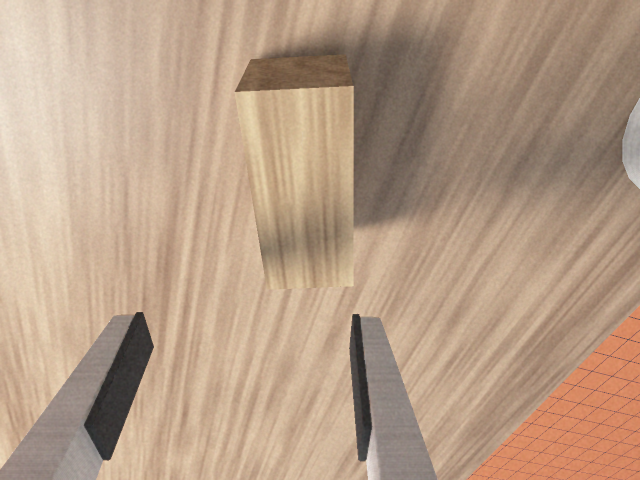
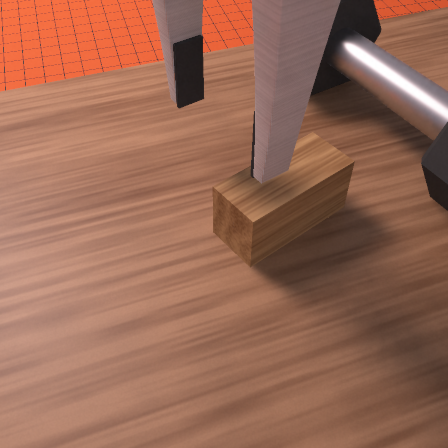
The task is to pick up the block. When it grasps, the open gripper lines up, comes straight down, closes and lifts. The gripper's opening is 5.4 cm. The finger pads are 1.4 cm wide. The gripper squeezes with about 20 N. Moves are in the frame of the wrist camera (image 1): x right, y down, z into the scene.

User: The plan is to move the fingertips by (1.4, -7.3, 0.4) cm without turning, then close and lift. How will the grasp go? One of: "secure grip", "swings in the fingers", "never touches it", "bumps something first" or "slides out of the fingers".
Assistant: secure grip

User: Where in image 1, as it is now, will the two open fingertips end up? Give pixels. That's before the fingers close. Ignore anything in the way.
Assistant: (205, 61) and (399, 65)
